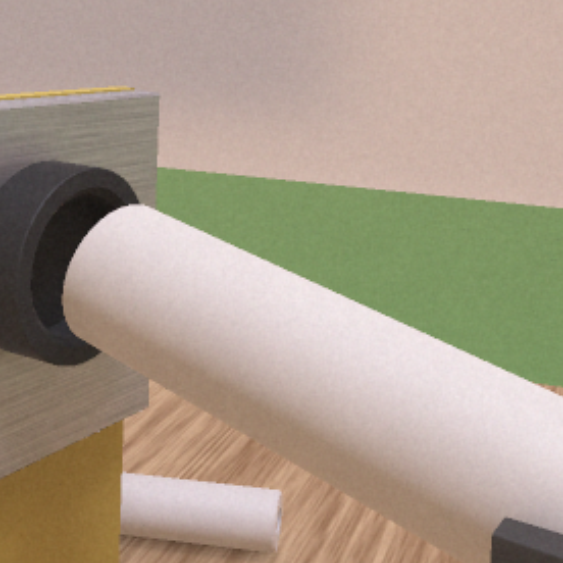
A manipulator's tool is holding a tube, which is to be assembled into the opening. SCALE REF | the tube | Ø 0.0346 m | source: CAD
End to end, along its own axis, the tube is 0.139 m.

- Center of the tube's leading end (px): (118, 273)
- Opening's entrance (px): (87, 267)
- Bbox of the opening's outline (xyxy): [37, 195, 132, 338]
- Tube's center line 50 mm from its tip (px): (282, 359)
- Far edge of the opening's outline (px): (129, 276)
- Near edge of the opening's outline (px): (40, 256)
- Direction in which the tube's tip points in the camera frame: [-0.76, -0.28, 0.58]
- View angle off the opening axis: 51.5°
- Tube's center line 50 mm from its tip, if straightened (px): (303, 313)
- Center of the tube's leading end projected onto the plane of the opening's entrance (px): (87, 267)
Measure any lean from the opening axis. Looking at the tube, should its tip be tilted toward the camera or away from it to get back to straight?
toward
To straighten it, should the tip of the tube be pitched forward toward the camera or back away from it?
The tip should be pitched forward toward the camera.
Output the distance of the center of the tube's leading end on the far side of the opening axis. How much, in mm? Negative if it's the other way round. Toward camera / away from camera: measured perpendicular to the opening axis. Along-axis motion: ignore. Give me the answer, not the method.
0.0
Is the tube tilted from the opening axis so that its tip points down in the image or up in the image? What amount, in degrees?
Up, 11.7°
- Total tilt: 12.1°
